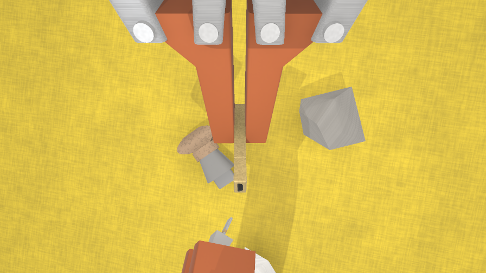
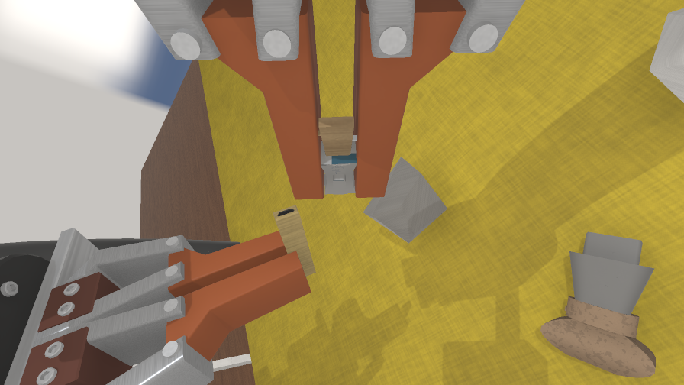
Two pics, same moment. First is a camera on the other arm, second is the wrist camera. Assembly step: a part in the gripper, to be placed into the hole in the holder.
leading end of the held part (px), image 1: x=230, y=219
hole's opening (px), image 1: x=240, y=187
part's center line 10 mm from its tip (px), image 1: x=218, y=243
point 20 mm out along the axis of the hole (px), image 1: x=240, y=251
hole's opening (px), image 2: x=285, y=212
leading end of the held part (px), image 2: x=340, y=193
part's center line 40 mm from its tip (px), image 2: x=336, y=123
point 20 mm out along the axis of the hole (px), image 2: x=270, y=166
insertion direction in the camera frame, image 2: [0.09, 0.72, 0.69]
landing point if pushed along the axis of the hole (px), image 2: x=341, y=201
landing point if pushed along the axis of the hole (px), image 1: x=230, y=209
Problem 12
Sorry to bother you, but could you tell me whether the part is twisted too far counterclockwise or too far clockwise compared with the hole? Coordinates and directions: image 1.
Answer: Clockwise
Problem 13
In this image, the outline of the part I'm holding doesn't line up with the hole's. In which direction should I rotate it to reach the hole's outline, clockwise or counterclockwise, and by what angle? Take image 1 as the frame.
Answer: Counterclockwise, 21°.
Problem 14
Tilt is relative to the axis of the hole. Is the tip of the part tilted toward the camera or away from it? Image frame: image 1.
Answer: away
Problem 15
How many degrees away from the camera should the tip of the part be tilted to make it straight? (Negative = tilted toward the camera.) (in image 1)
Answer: -5°
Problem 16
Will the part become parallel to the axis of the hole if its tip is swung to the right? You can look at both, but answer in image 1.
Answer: no
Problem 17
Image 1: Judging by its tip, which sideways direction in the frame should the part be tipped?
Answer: Left
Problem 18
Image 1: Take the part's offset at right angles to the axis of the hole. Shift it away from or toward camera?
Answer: Toward
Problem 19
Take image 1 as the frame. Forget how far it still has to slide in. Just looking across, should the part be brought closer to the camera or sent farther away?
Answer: closer
